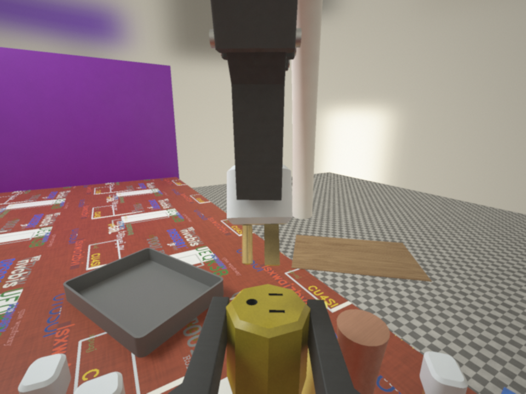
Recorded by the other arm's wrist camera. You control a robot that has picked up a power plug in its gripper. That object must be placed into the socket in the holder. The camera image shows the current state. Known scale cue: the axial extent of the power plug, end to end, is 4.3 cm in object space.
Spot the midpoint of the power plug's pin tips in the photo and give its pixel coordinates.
(260, 263)
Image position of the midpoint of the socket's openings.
(264, 302)
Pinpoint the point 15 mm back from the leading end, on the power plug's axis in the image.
(260, 229)
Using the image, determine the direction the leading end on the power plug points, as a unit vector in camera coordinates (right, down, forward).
[0.02, 0.99, -0.13]
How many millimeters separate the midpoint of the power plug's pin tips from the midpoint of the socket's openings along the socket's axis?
18.0 mm
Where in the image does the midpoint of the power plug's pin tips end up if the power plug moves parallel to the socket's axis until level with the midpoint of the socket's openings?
(260, 300)
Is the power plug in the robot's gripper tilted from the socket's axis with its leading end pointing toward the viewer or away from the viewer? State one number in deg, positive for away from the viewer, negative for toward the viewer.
-19
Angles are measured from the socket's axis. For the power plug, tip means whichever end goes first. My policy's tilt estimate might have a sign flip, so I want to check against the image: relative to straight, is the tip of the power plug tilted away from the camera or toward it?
The tip is tilted toward the camera.
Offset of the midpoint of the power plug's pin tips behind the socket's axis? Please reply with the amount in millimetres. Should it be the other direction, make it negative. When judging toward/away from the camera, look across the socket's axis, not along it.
1.2
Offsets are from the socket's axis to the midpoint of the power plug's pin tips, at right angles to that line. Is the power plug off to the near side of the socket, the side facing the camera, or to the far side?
far
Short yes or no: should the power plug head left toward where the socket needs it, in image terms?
No
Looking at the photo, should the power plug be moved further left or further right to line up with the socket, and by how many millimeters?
Further right, 2.2 mm
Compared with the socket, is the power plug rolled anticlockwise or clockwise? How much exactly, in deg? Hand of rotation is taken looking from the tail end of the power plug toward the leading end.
clockwise, 2°
